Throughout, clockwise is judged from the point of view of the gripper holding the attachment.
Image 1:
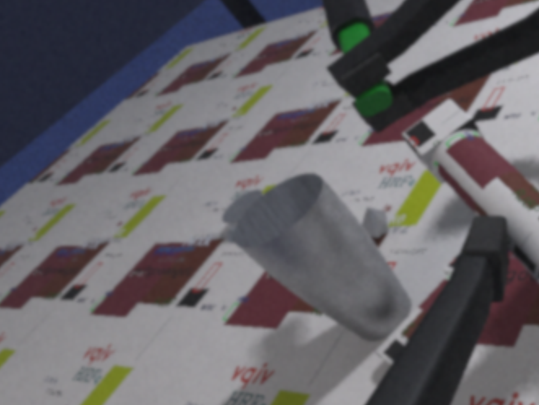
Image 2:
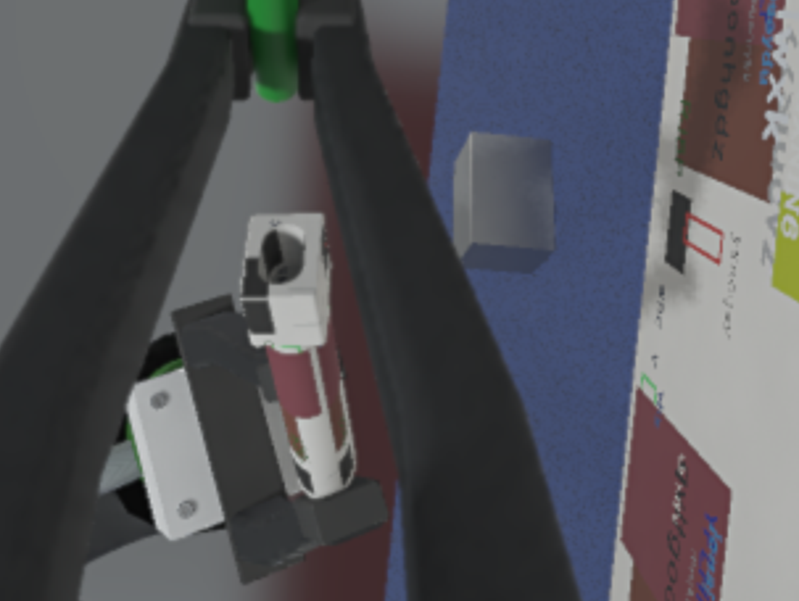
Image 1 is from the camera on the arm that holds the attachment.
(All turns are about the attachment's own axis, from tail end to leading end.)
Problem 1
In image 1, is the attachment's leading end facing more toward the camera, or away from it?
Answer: Away
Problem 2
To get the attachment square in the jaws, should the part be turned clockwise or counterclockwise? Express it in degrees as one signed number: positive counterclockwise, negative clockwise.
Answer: -20
